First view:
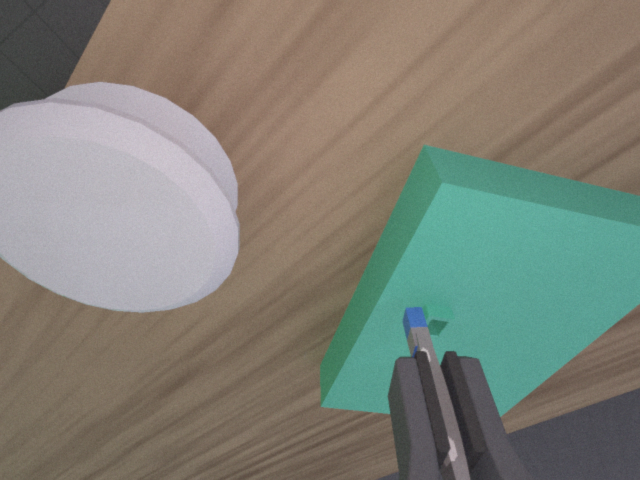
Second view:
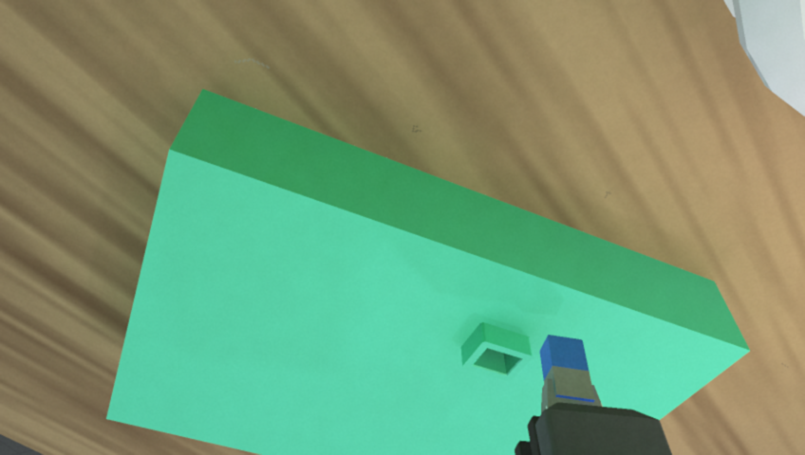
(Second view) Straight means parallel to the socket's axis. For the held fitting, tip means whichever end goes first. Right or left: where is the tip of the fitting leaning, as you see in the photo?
right

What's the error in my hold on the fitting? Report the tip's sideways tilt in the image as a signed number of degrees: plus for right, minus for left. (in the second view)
2°

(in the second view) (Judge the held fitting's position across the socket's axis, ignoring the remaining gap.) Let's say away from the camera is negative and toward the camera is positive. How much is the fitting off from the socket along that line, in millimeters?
+3.9 mm

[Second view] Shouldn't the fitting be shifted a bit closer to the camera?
No

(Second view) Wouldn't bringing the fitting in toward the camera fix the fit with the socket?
No

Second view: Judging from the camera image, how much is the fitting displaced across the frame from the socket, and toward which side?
10.1 mm toward the right

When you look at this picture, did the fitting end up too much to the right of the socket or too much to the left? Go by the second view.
right

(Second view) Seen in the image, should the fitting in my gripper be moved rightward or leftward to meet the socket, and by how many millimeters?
Leftward, 10.1 mm

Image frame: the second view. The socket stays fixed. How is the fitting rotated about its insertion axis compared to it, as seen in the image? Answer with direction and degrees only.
counterclockwise 14 degrees
